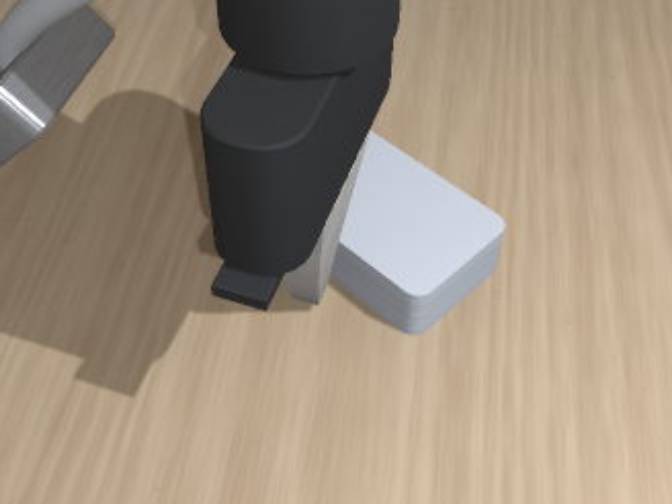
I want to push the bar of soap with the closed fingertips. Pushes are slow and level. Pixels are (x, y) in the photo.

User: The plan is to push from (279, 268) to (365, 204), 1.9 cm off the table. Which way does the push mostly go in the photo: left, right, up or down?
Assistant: right

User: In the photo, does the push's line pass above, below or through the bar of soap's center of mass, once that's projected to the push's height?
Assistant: Above it

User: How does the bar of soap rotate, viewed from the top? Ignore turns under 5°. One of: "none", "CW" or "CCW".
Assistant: CW
